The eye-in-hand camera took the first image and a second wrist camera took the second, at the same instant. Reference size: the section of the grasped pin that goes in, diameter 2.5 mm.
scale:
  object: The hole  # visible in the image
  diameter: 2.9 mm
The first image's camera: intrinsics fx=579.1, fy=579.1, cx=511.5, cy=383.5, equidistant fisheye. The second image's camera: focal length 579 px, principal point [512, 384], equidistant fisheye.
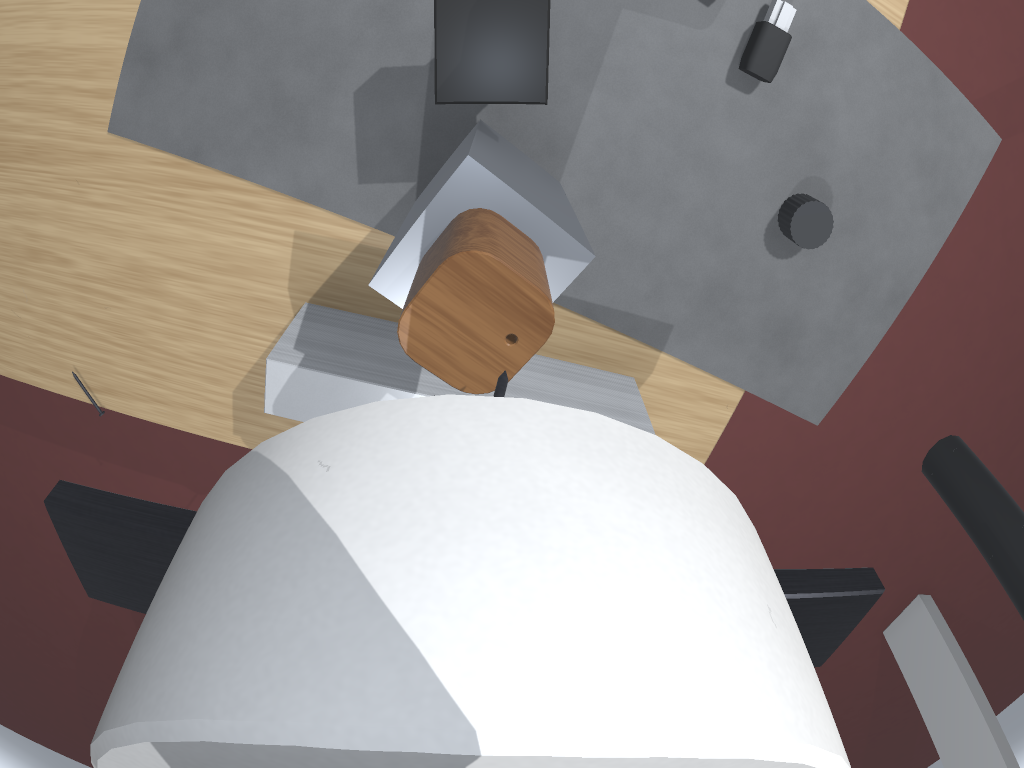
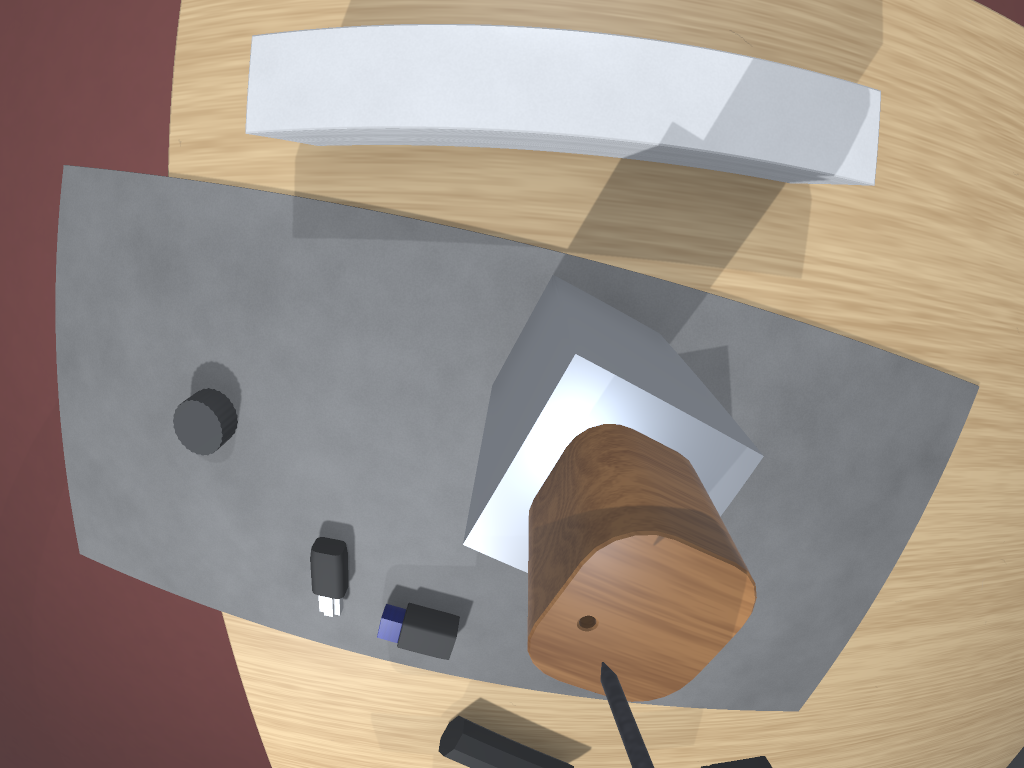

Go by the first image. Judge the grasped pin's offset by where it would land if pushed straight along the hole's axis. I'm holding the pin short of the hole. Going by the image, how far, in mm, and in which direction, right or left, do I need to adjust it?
1.7 mm, right
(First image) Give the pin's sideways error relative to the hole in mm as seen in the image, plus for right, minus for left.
-1.7 mm
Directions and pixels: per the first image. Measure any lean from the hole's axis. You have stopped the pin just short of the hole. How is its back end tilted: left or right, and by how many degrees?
Left, 9°
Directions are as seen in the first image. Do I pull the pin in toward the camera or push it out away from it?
Pull it in toward the camera, 2.3 mm.
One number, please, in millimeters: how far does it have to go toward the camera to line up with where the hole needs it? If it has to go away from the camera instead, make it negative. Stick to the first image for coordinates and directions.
+2.3 mm
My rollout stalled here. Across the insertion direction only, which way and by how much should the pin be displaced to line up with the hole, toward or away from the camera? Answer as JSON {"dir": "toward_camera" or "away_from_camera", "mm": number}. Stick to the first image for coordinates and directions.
{"dir": "toward_camera", "mm": 2.3}
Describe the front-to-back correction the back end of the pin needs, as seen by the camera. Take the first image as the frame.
Leaning toward the camera
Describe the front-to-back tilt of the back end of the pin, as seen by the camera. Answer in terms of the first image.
Leaning away from the camera
